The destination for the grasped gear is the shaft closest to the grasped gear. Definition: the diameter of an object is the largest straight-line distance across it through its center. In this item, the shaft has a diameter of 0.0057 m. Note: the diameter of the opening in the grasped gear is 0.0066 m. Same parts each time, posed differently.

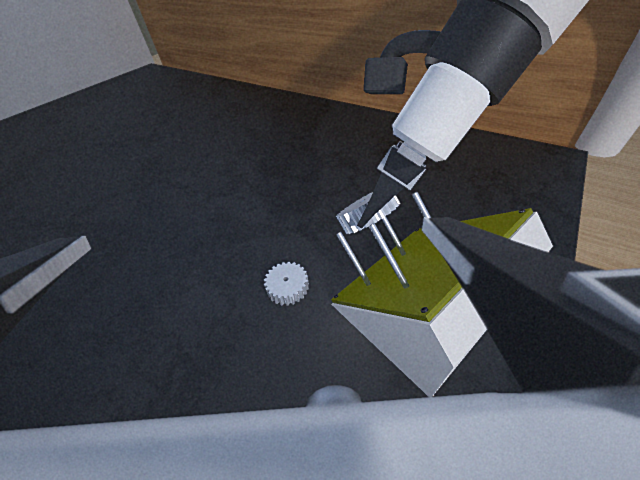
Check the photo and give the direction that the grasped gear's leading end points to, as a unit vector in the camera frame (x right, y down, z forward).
[0.52, 0.84, 0.16]

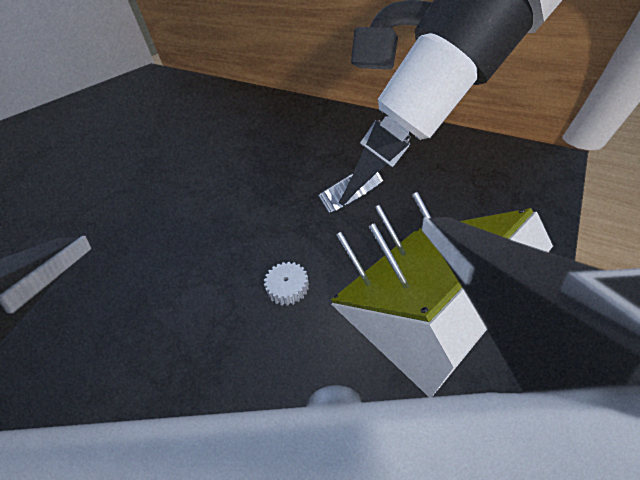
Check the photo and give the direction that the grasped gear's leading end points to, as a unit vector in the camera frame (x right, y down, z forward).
[0.52, 0.84, 0.15]
